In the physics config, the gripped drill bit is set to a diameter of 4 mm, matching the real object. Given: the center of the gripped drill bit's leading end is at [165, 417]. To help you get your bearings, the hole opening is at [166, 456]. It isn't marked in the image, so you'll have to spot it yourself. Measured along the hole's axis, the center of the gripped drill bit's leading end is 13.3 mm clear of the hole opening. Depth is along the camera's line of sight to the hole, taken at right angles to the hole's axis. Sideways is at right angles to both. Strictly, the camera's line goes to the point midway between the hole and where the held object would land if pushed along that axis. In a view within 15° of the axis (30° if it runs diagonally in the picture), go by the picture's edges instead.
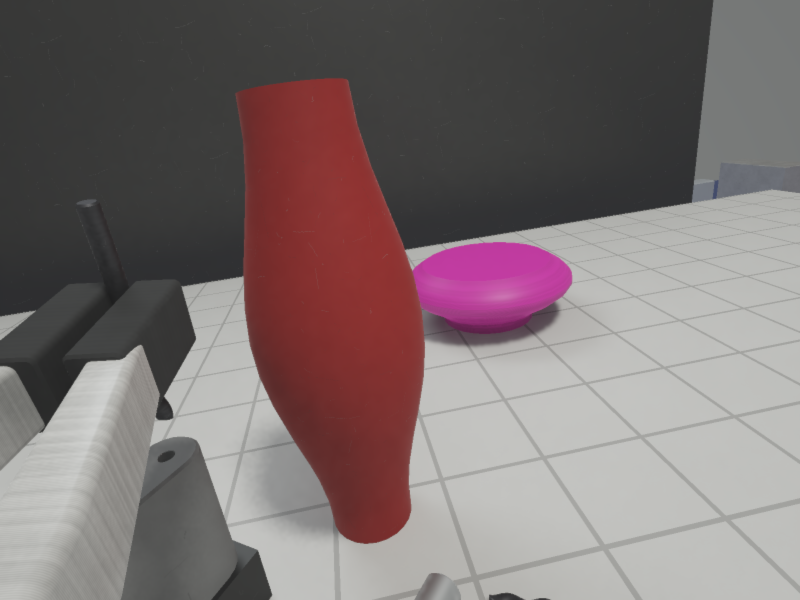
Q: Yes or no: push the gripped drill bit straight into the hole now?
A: No. Swing the gripped drill bit's top 10° away from the camera, pivoting on its bottom. Shift the gripped drill bit 2.7 mm left and 5.4 mm away from the camera. Then slide it straight in.
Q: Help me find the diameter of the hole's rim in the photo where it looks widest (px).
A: 19 px
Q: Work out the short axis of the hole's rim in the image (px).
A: 9 px
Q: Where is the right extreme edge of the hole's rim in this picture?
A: [174, 452]
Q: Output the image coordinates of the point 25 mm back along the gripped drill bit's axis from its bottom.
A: [133, 331]
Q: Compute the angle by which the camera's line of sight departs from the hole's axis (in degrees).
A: 58°
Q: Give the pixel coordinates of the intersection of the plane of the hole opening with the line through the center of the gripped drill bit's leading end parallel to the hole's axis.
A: [181, 461]
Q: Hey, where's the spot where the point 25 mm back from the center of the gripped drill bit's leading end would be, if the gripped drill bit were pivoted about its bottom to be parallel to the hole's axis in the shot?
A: [130, 324]
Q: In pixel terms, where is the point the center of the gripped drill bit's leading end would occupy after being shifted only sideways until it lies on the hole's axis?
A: [149, 413]
